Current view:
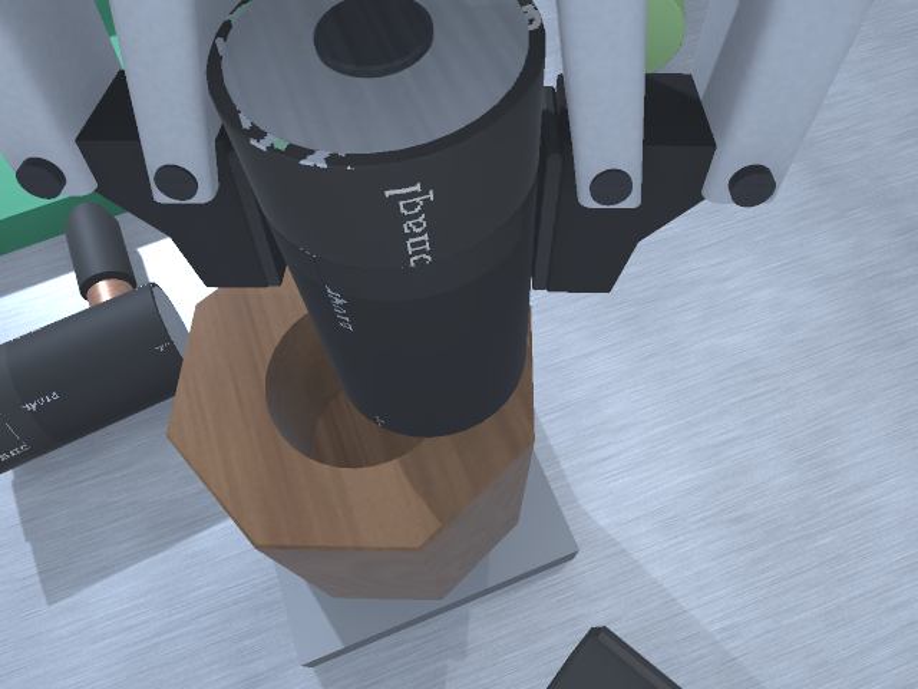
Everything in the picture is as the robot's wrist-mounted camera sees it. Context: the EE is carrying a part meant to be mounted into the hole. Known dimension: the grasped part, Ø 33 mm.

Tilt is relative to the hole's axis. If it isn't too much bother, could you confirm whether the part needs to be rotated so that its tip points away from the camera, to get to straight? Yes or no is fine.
Yes
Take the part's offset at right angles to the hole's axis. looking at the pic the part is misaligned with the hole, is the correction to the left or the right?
to the left
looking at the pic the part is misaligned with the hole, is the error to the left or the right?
to the right
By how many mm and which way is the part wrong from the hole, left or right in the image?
13.4 mm right
